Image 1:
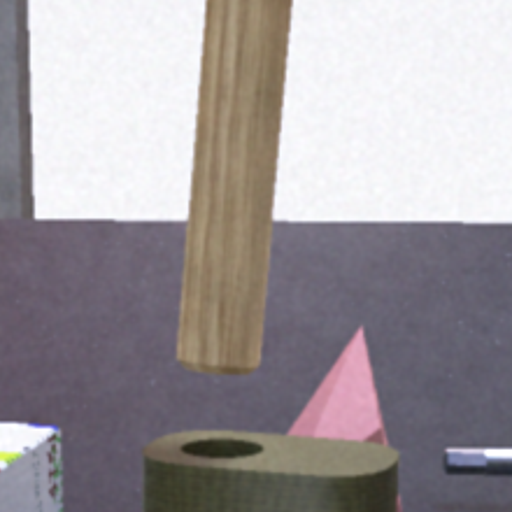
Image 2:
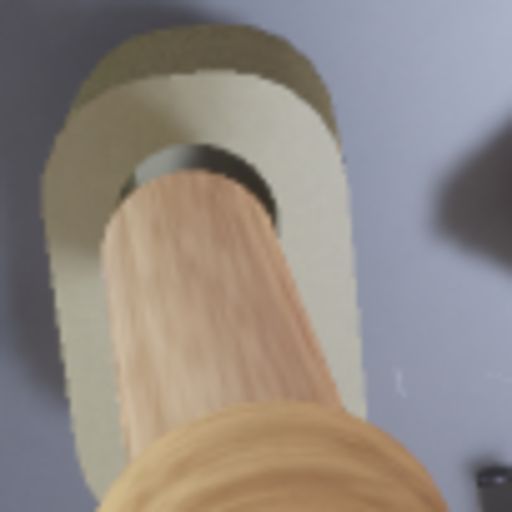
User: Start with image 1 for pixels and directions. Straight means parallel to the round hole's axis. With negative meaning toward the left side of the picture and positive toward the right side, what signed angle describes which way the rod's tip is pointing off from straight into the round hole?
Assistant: -4.7°
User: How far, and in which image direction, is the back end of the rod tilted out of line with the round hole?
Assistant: 4.7° to the right
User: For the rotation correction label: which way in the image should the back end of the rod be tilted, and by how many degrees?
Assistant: Left, 4.7°
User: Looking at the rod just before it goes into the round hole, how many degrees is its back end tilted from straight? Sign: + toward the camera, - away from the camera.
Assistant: -4.4°
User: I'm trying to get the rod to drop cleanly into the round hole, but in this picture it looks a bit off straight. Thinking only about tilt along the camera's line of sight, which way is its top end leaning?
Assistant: Away from the camera
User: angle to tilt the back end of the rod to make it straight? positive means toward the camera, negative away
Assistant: +4.4°
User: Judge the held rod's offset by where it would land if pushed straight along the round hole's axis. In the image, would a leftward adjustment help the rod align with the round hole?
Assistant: No
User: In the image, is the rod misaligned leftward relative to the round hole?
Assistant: Yes
